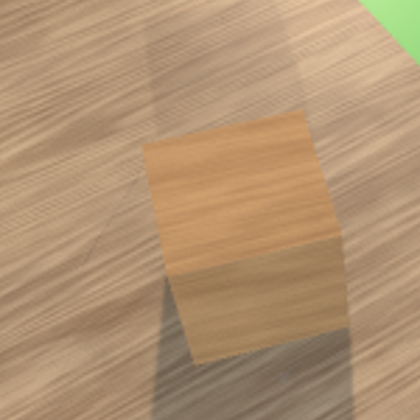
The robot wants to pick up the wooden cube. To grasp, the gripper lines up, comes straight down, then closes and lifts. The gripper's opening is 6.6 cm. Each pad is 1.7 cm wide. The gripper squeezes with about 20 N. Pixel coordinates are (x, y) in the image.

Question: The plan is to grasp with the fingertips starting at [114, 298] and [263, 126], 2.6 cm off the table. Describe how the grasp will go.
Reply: It slips out as the fingers close.
